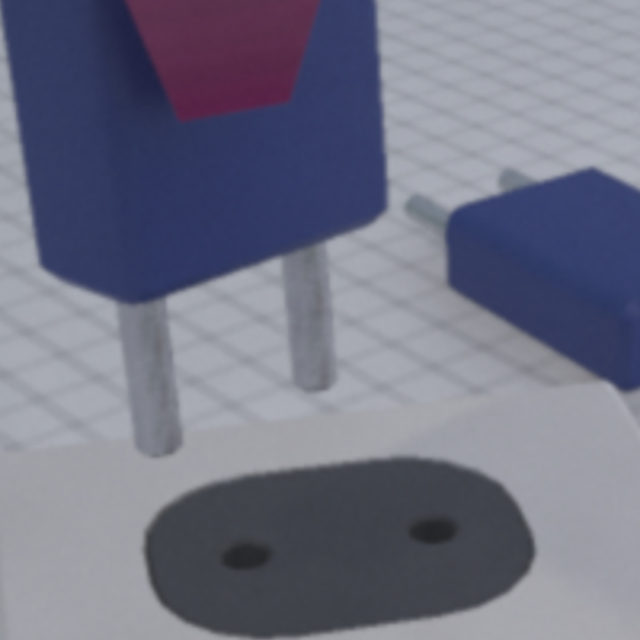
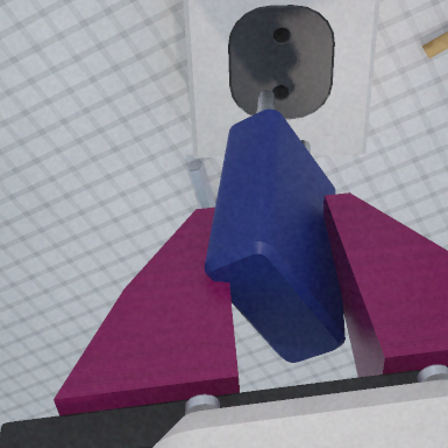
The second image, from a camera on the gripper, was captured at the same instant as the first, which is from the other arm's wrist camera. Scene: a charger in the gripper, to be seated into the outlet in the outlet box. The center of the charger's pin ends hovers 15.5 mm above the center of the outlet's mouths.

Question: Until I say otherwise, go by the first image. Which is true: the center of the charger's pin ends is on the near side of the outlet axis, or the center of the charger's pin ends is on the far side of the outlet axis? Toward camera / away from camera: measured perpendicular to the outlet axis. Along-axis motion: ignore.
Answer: Near side

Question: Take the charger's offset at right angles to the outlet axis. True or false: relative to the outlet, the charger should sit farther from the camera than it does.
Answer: True

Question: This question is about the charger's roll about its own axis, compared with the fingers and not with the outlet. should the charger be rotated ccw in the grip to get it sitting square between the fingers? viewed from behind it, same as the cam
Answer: no

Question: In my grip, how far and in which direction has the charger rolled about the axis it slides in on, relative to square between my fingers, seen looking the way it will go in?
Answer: 30.5° counterclockwise

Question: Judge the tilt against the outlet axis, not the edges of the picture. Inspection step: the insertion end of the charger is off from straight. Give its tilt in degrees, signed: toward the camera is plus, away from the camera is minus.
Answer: 5.4°

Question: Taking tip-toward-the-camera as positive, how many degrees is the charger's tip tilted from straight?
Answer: 5.4 degrees

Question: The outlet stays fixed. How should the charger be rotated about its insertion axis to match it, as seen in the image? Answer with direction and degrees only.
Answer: clockwise 32.2 degrees

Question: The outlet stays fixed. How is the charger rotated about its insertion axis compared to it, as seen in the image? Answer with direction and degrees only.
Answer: counterclockwise 32.2 degrees
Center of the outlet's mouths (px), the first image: (339, 541)
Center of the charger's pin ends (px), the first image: (240, 416)
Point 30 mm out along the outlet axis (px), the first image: (325, 265)
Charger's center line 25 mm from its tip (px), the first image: (212, 156)
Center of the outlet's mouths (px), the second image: (281, 65)
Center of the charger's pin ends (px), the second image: (285, 121)
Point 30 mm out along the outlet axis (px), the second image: (289, 124)
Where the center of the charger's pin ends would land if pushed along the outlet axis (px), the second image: (281, 91)
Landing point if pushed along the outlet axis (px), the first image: (251, 554)

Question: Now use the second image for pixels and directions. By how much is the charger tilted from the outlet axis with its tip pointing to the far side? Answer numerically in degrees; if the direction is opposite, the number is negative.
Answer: -0.1
